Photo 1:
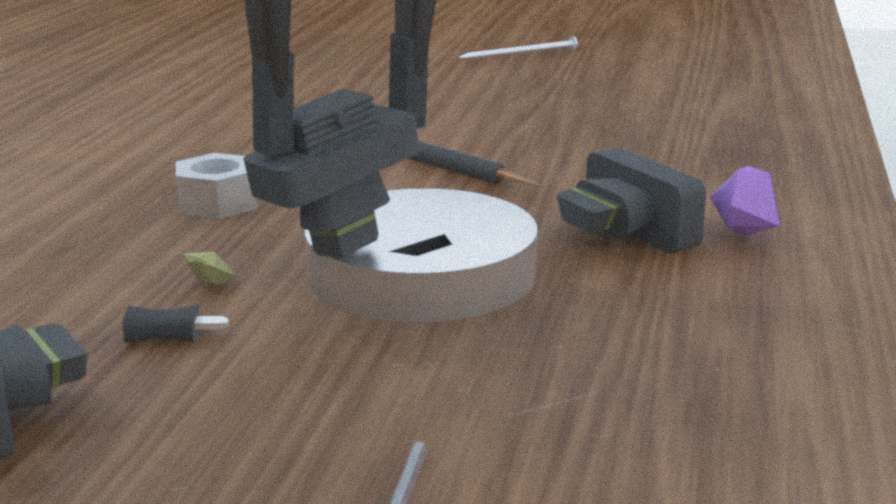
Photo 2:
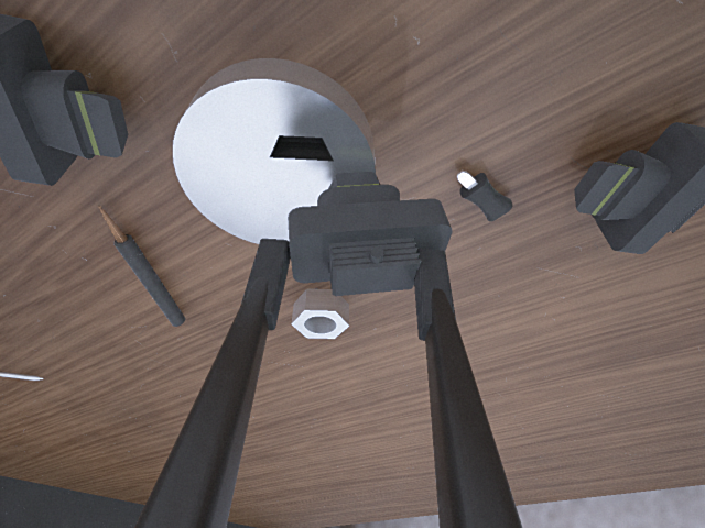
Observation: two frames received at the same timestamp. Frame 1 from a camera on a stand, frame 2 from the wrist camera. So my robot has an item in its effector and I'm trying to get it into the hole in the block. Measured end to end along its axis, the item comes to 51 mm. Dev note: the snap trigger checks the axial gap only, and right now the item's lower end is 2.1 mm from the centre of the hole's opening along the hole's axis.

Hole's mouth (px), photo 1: (425, 246)
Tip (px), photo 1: (353, 245)
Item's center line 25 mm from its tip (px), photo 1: (338, 178)
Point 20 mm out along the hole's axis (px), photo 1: (425, 192)
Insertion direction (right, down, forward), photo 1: [0.00, 0.93, 0.38]
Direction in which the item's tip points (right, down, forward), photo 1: [0.16, 0.90, 0.42]
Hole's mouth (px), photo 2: (301, 148)
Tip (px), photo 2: (354, 180)
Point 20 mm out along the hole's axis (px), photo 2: (296, 178)
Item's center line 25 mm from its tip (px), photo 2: (363, 224)
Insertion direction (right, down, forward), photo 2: [0.00, -0.75, 0.67]
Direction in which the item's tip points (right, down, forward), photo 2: [-0.14, -0.79, 0.60]
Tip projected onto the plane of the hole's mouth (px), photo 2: (354, 177)
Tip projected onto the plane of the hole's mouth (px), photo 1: (353, 251)
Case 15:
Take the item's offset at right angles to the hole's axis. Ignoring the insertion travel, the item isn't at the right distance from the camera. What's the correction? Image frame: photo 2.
Bring it closer to the camera.
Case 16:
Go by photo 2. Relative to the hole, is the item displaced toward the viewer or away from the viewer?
Away from the viewer
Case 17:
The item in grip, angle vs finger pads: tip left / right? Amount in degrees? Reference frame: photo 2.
11° left
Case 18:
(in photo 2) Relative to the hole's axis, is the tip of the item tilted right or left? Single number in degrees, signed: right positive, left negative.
-9
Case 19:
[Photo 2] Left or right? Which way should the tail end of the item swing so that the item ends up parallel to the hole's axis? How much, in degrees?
9° left
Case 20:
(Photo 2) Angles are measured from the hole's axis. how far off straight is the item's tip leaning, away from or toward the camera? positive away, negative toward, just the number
-3°
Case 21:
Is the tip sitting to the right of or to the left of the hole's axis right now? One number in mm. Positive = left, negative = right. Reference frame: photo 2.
-22.4
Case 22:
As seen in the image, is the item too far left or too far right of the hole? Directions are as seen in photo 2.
Too far right
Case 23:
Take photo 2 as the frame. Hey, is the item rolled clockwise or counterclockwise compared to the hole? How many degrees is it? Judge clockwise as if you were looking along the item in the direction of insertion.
1° counterclockwise
